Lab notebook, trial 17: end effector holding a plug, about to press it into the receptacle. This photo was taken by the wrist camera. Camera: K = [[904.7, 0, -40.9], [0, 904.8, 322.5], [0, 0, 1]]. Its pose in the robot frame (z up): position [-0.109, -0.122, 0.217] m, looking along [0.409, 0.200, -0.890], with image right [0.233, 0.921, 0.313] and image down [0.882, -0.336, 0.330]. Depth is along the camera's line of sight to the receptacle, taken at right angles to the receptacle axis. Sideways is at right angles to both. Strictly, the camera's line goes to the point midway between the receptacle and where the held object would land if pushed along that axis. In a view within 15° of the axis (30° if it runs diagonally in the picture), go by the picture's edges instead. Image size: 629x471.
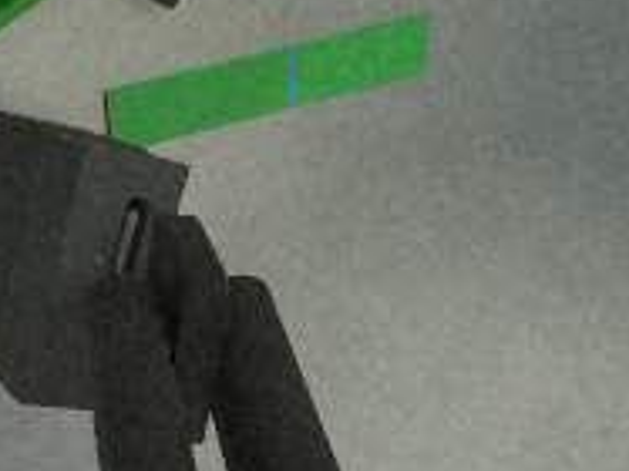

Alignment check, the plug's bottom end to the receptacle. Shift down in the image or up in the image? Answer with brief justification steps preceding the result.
Leading end at (158, 274), receptacle at (122, 262)
Gap along the axis ≈ 13.2 mm
Pushed straight in, it lands at (126, 256)
Its miss has a component of 7.1 px up in the image
Scale that way ≈ 4.76 px/mm
Offset = 7.1 / 4.76 = 1.5 mm
Answer: down
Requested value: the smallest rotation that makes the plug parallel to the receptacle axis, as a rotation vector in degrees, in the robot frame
[-21, -5, 0]
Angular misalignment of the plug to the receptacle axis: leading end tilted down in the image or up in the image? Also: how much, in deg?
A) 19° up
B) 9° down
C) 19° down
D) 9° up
A
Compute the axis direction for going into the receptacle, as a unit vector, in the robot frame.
[0.00, 0.00, -1.00]
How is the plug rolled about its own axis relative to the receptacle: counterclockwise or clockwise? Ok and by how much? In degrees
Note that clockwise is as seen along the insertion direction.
14° counterclockwise
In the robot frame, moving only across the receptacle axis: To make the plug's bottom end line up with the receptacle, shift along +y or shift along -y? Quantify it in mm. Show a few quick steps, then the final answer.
Move down in the image ≈ 1.5 mm, along [0.71, -0.71, 0.00]
Move farther from the camera ≈ 0.0 mm, along [0.71, 0.71, 0.00]
y: 1.5 × -0.71 + 0.0 × 0.71 = -1.1 mm
Answer: 1.1 mm -y
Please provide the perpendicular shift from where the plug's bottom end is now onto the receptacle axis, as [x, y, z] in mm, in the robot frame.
[1.0, -1.1, 0.0]
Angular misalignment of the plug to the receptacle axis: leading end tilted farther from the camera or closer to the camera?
farther
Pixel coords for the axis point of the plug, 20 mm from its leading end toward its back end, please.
(177, 325)
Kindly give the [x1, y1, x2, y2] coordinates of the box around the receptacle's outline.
[95, 198, 150, 324]
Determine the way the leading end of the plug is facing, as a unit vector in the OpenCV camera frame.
[0.02, -0.51, 0.86]
